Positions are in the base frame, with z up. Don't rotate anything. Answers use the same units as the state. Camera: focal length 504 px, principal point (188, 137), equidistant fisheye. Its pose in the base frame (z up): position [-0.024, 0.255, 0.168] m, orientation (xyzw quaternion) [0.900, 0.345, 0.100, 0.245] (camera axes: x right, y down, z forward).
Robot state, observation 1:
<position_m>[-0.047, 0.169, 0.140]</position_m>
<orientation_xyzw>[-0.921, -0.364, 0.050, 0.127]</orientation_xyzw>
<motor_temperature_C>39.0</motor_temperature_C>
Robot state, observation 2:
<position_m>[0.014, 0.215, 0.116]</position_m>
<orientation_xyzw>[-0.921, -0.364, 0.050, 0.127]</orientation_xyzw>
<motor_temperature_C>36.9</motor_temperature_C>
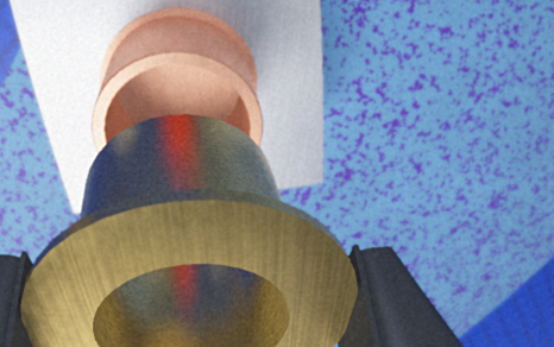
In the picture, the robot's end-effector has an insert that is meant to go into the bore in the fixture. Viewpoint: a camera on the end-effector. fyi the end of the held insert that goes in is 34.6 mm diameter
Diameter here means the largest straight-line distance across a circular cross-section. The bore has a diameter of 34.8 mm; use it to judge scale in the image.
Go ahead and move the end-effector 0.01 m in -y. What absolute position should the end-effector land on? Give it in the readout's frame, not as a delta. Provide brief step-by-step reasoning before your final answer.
Now at [0.014, 0.215, 0.116]
Move by [0.000, -0.010, 0.000]
x: 0.014 + 0.000 = 0.014
y: 0.215 - 0.010 = 0.205
z: 0.116 + 0.000 = 0.116
Answer: [0.014, 0.205, 0.116]
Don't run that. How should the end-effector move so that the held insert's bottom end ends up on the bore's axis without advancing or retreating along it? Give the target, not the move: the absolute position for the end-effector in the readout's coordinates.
[0.016, 0.212, 0.116]
